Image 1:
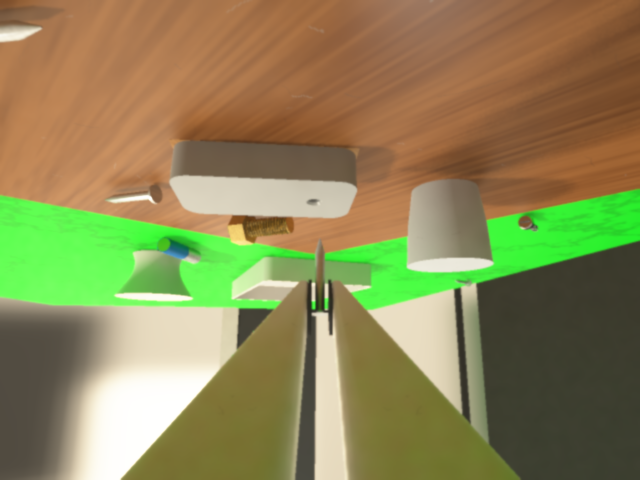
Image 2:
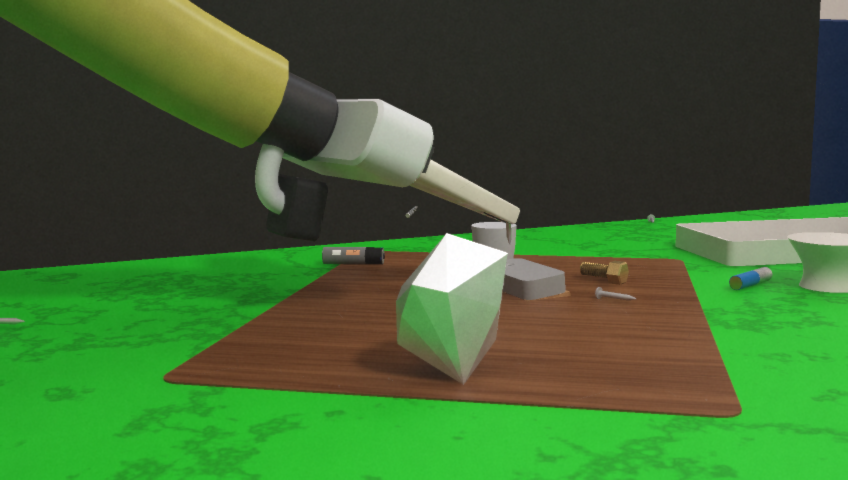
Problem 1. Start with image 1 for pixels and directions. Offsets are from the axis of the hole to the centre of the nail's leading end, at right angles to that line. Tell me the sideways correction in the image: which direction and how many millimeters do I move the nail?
Left, 2.2 mm
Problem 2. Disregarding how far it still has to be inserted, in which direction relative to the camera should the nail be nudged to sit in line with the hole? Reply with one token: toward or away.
toward
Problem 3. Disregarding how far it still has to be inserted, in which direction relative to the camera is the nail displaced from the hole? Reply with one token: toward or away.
away
